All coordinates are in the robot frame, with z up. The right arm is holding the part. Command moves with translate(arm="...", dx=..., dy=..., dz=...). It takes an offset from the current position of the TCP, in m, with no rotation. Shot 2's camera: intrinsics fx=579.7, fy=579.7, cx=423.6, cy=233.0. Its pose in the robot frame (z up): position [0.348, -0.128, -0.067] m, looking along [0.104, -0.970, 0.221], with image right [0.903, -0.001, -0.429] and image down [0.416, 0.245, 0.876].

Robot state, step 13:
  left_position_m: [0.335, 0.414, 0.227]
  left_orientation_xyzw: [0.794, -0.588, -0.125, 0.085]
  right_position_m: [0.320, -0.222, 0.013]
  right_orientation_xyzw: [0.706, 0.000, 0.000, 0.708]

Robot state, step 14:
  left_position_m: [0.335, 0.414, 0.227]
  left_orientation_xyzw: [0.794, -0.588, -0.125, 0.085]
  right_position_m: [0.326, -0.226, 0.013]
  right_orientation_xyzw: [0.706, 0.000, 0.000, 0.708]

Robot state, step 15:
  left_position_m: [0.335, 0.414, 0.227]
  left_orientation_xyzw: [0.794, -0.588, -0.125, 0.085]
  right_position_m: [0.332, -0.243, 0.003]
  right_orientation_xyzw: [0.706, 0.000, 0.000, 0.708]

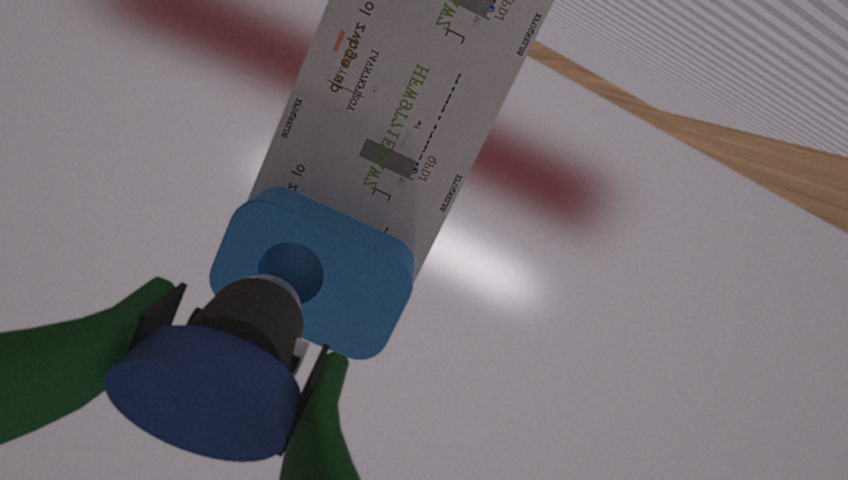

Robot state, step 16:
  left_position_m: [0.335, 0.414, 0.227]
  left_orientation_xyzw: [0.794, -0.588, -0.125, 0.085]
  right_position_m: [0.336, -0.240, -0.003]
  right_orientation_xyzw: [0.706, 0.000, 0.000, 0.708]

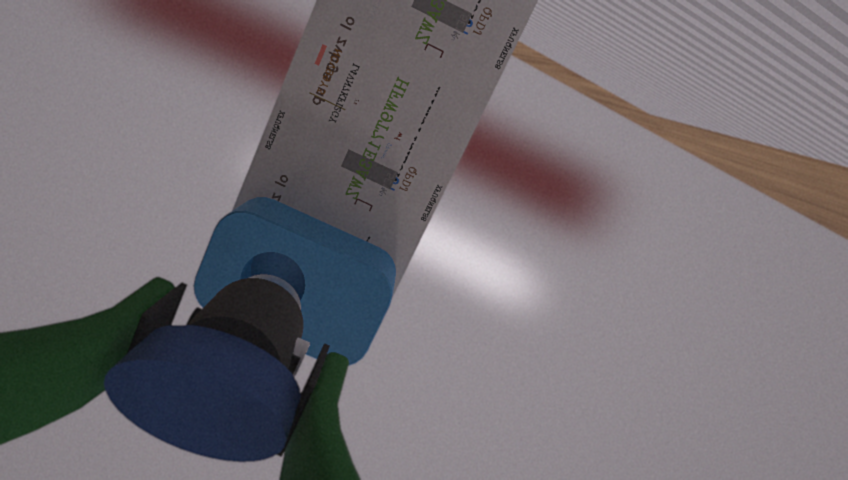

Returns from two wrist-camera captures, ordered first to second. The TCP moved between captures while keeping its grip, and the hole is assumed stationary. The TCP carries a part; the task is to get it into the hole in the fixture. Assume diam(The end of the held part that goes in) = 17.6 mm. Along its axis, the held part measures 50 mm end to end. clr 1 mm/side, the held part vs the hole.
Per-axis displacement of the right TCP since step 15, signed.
[0.004, 0.003, -0.006]
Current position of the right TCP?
[0.336, -0.240, -0.003]
